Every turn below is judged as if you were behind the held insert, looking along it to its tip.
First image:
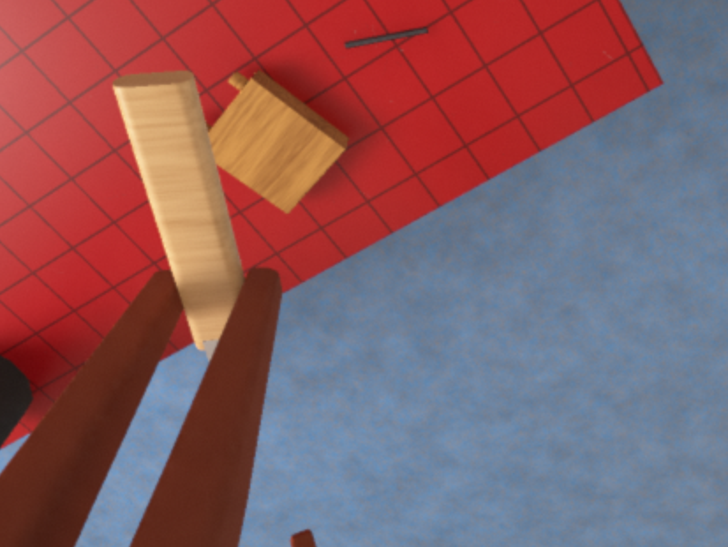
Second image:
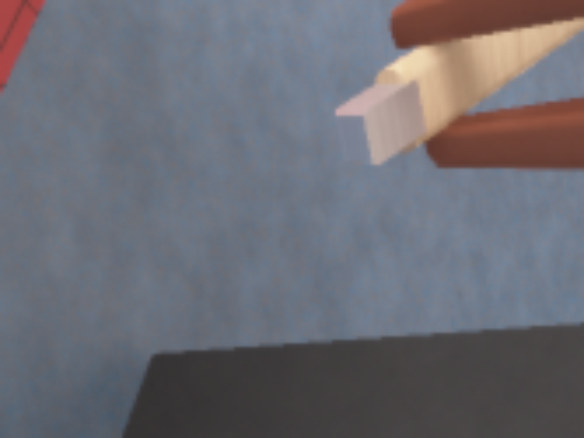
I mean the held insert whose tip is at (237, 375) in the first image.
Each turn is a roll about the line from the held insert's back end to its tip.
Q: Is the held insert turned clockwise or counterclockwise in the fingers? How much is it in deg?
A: counterclockwise, 8 deg

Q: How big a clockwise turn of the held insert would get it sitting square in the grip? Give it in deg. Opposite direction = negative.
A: 8
